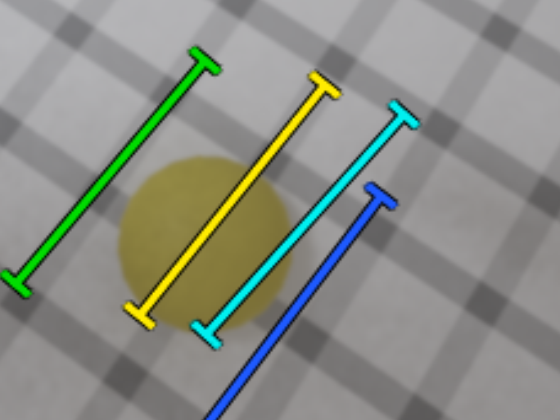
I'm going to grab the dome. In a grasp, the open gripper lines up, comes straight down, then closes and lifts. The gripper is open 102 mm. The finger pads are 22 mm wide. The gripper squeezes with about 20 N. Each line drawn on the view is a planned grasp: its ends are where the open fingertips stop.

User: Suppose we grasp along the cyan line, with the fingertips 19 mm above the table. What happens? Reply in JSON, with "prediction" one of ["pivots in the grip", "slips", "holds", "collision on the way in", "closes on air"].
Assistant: {"prediction": "collision on the way in"}
